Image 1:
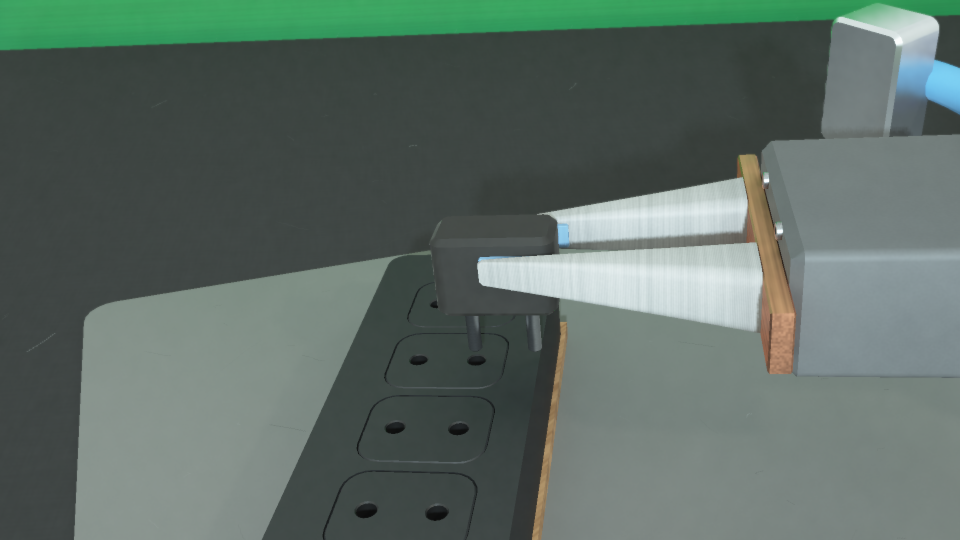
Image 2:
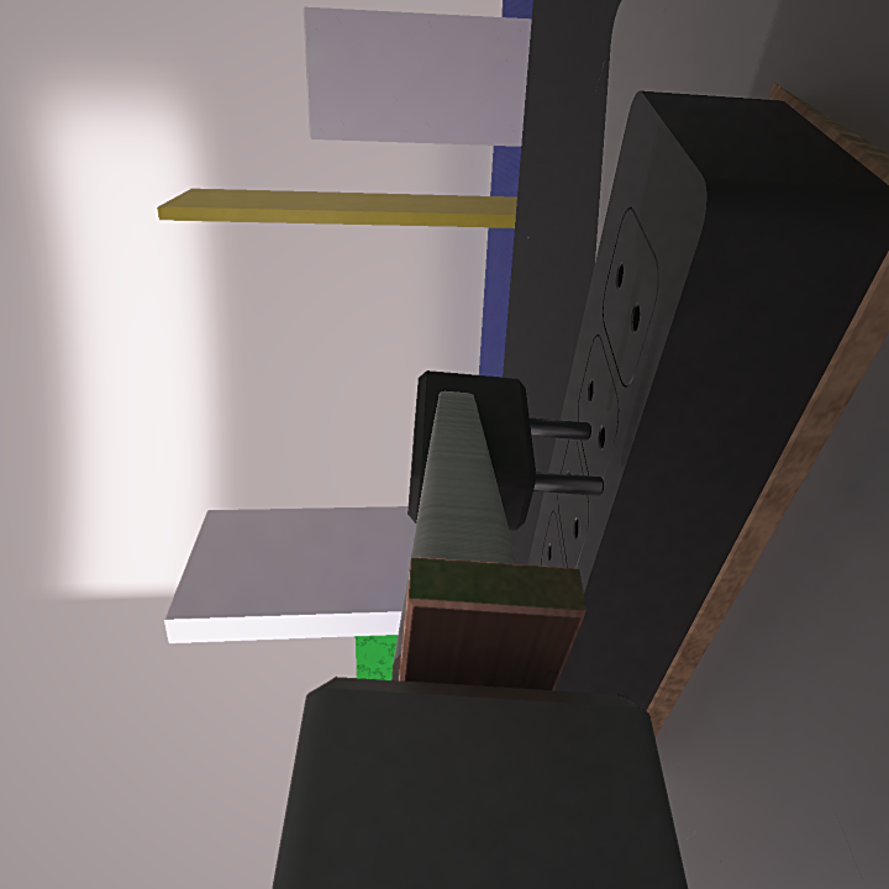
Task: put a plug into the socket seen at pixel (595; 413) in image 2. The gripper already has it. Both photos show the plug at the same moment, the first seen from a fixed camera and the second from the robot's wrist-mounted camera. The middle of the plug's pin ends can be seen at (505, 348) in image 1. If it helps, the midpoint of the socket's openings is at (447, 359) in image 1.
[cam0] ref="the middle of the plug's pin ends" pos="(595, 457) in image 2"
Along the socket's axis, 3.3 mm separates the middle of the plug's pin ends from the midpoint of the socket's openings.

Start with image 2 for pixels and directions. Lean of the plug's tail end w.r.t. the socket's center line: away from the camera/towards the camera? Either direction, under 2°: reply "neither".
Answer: neither
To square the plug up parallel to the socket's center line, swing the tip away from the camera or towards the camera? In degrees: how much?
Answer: towards, 1°
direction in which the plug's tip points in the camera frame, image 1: [0.09, 0.88, 0.46]
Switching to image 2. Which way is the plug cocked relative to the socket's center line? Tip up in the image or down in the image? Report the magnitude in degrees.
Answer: down, 2°
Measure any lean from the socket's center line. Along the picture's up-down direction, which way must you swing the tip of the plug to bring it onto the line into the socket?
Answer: Upward
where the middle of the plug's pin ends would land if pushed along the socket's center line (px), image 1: (506, 357)
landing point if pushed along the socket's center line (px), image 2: (609, 458)
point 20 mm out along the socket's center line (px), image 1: (440, 306)
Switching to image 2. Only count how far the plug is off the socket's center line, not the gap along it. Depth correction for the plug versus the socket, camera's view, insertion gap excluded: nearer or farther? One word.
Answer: farther
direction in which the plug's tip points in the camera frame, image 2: [1.00, 0.08, 0.05]
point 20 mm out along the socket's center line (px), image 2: (518, 408)
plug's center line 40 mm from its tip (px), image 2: (426, 444)
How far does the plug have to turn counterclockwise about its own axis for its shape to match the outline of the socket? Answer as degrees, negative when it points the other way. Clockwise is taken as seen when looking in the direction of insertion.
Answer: 0
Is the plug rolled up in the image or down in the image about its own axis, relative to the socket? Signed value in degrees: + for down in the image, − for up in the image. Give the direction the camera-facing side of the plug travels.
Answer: 0
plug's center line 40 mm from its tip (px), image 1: (494, 235)
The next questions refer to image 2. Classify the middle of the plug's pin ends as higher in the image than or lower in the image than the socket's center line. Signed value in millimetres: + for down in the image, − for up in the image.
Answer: 11.0
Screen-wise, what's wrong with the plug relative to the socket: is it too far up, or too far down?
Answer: It's too far down on the screen.
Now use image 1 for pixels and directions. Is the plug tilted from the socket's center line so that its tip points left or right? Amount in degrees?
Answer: 0°
